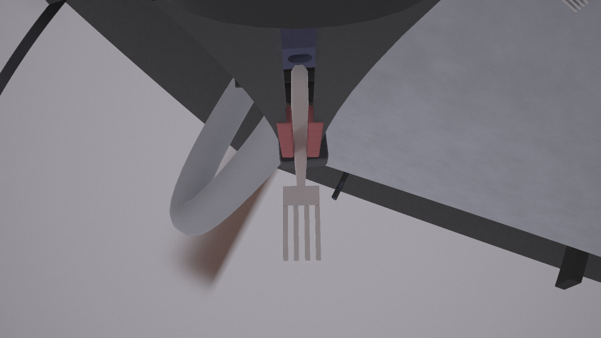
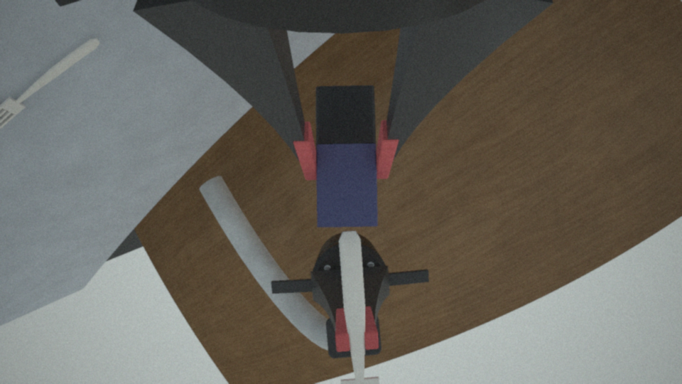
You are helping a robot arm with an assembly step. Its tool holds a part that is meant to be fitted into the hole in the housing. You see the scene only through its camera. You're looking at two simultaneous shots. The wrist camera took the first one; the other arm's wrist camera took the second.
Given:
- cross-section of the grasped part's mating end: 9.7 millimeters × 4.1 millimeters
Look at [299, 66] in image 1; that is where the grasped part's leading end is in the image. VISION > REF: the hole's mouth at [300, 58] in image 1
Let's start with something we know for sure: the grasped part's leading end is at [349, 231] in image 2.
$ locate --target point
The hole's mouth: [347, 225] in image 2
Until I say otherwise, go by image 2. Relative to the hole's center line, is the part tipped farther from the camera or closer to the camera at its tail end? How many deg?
0.6° farther
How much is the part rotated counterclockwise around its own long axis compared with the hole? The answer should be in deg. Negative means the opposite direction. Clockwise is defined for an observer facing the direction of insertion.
-1.0
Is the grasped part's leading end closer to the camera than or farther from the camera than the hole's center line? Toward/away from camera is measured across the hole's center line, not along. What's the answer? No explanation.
Closer
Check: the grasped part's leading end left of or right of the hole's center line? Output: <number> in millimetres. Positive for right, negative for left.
0.7
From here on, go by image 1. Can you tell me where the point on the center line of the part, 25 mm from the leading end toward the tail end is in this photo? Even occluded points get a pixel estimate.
[299, 102]
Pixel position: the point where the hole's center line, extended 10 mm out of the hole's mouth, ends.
[301, 72]
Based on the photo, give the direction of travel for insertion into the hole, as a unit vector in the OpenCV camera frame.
[-0.07, -0.96, 0.28]
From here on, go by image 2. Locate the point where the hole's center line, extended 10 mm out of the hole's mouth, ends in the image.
[347, 246]
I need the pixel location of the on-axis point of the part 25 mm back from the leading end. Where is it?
[353, 285]
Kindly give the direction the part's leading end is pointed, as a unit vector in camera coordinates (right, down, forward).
[-0.07, -1.00, 0.02]
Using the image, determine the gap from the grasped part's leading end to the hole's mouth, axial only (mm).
2.4
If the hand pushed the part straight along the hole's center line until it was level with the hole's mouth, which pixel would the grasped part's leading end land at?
[349, 225]
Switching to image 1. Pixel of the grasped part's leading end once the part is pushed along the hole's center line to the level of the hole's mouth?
[299, 62]
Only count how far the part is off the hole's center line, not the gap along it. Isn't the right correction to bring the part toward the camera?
Yes
